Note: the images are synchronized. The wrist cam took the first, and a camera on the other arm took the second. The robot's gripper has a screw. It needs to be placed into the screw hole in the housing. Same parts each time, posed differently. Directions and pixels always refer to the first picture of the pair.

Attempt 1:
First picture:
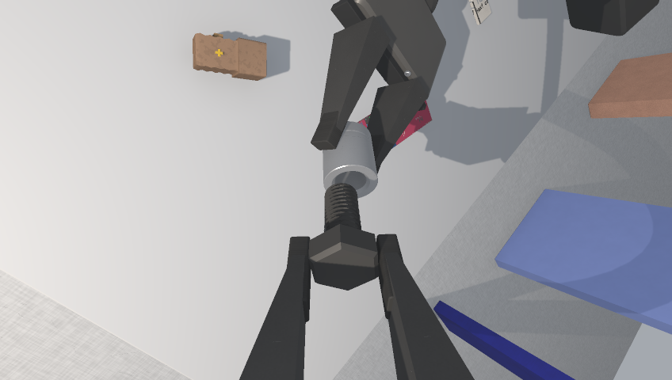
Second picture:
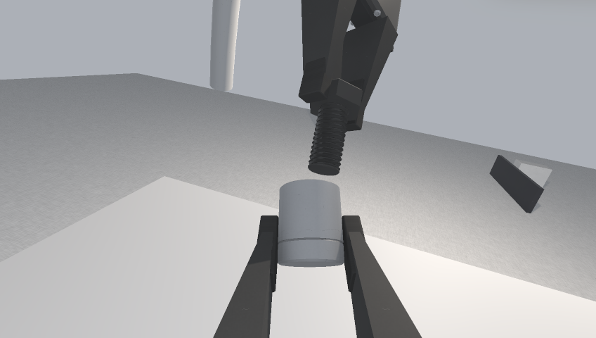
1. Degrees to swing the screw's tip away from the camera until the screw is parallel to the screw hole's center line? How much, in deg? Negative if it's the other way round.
-13

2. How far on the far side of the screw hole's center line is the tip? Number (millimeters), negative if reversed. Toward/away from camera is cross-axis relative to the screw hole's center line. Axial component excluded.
-6.0

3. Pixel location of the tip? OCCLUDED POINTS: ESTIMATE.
(340, 195)

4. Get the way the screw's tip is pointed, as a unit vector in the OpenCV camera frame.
[-0.02, -0.63, 0.78]

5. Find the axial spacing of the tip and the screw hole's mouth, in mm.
12.9 mm

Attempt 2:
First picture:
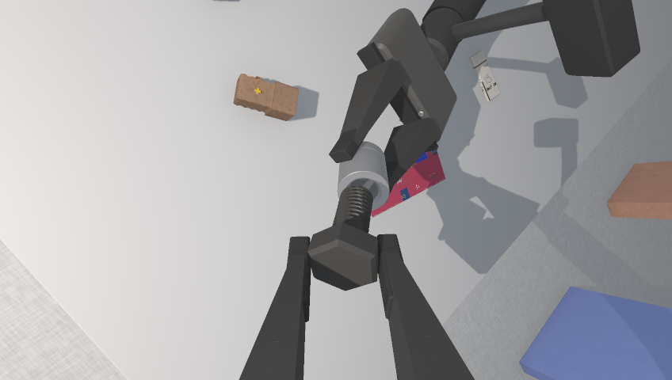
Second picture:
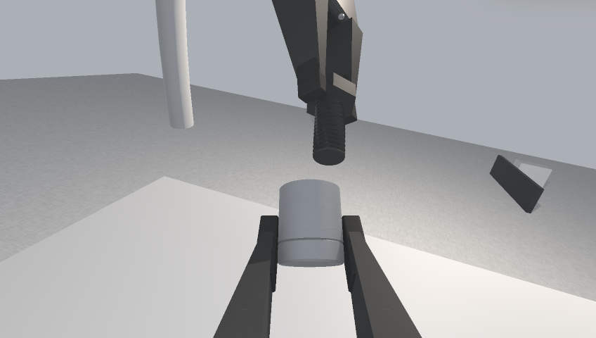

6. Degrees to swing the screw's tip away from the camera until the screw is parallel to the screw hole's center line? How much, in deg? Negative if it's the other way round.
-1

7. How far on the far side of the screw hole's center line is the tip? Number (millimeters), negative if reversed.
-11.3

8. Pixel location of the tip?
(356, 197)

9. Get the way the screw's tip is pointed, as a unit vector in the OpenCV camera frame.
[0.18, -0.59, 0.79]

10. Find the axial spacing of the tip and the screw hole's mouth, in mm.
19.2 mm

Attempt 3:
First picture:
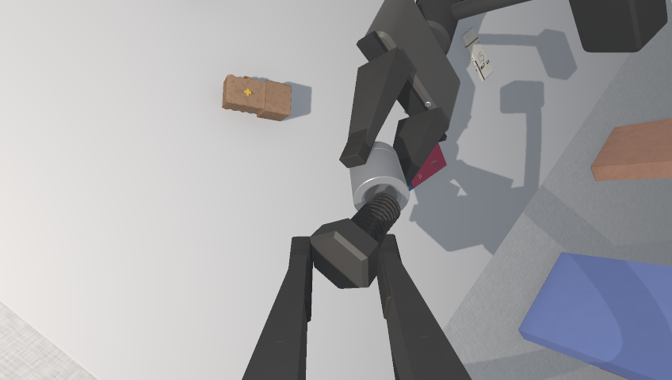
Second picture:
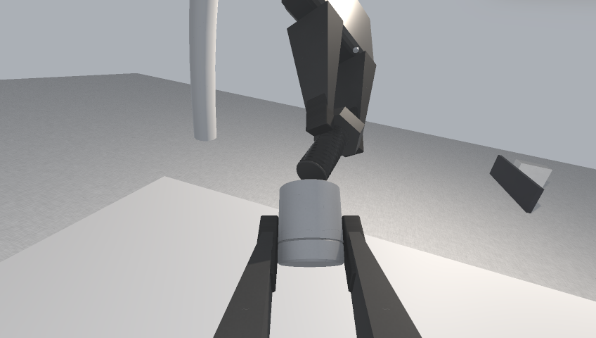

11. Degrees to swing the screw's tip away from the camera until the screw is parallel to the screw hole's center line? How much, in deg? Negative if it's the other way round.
-17

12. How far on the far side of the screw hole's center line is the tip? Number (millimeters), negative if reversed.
-1.5

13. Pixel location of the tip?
(385, 206)

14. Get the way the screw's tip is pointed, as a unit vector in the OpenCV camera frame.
[0.53, -0.45, 0.72]

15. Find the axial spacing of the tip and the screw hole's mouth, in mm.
8.8 mm

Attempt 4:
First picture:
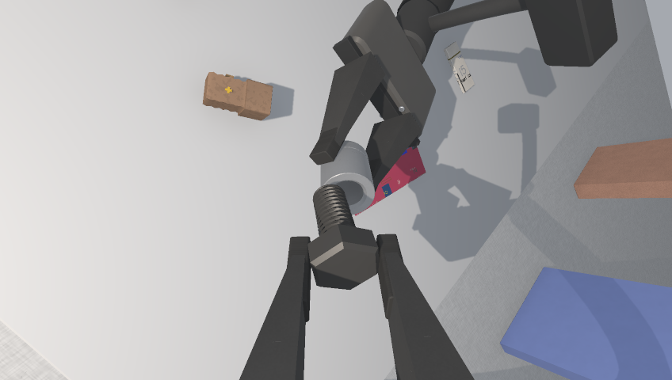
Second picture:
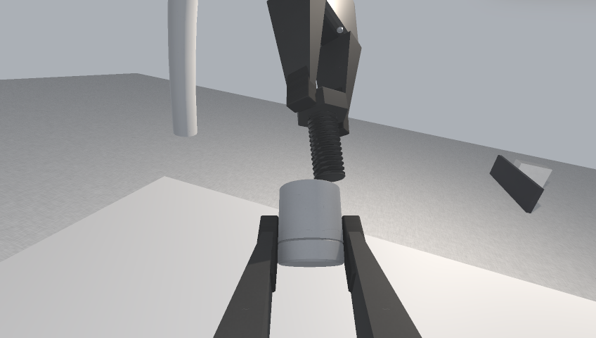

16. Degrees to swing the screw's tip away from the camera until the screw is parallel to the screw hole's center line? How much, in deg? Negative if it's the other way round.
1

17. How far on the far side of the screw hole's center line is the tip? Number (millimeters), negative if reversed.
-7.5

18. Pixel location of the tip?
(328, 196)

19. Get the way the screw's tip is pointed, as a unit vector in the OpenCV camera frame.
[-0.17, -0.61, 0.77]

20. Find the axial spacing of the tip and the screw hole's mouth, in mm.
9.1 mm

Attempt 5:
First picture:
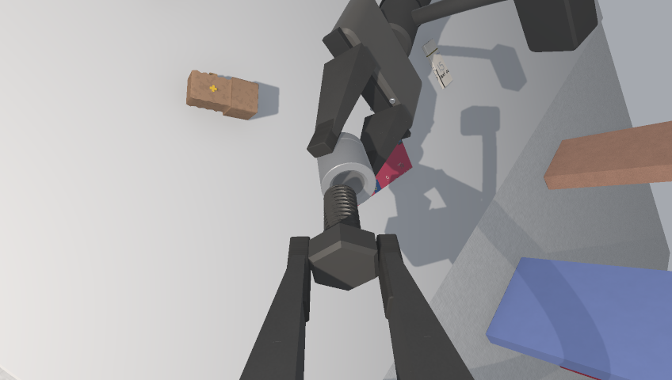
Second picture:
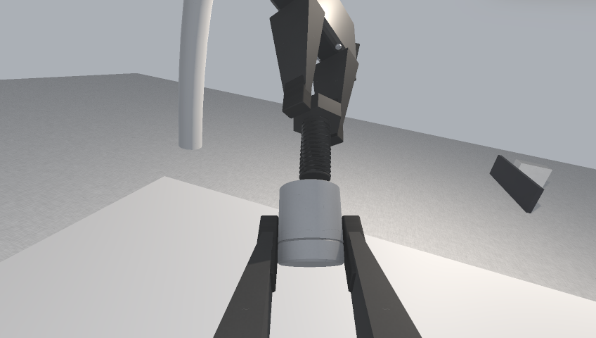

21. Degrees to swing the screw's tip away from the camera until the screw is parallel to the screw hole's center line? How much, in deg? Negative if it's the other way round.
-1

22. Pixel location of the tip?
(340, 196)

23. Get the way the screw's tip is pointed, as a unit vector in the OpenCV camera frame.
[-0.03, -0.60, 0.80]

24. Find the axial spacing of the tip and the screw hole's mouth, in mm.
8.9 mm
